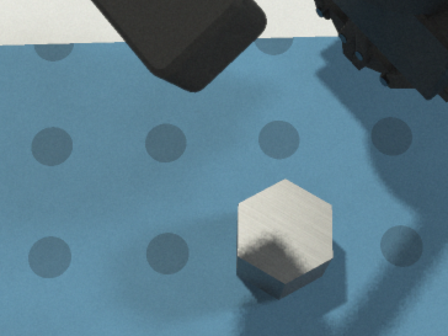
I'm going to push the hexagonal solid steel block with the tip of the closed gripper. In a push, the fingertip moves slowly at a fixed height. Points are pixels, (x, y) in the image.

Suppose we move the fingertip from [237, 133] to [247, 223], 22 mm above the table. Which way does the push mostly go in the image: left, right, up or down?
down

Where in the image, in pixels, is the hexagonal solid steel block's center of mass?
[281, 241]

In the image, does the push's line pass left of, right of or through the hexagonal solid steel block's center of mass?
Left of it

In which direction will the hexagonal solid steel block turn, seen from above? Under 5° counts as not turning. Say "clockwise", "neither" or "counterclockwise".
counterclockwise
